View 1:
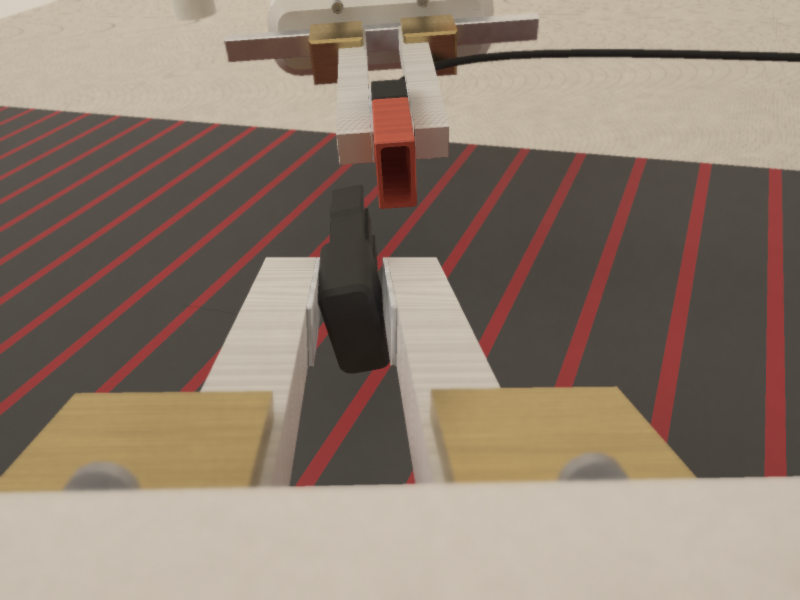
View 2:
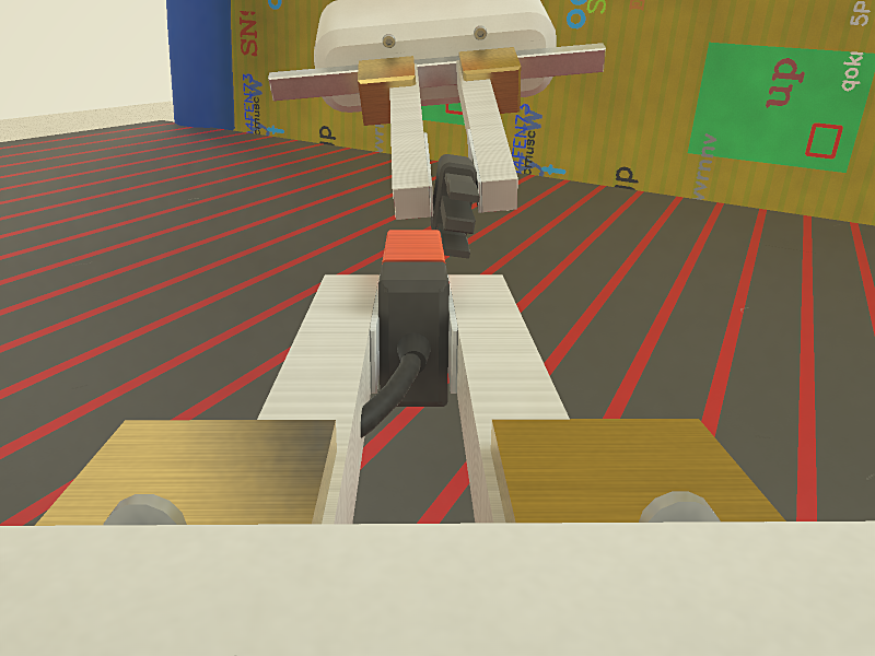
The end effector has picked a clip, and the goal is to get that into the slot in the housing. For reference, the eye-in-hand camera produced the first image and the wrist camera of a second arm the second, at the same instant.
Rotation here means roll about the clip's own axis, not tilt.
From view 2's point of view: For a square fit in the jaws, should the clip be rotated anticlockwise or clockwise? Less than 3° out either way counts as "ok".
Anticlockwise
